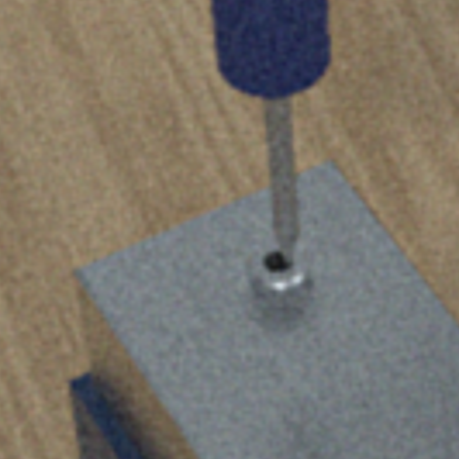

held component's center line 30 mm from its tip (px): [272, 36]
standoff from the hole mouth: 9 mm
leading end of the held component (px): [289, 261]
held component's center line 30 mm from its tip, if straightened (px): [270, 36]
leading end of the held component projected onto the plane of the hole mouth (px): [293, 318]
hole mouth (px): [278, 261]
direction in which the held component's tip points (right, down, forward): [0.05, 0.53, 0.85]
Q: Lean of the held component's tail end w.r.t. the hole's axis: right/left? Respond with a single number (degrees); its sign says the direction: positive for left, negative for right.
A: 0
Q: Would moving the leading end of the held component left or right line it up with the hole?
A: left
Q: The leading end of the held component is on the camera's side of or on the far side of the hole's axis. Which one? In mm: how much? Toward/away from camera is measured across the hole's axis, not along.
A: camera's side, 8 mm
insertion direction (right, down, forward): [0.05, 0.53, 0.85]
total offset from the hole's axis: 8 mm
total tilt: 0 deg
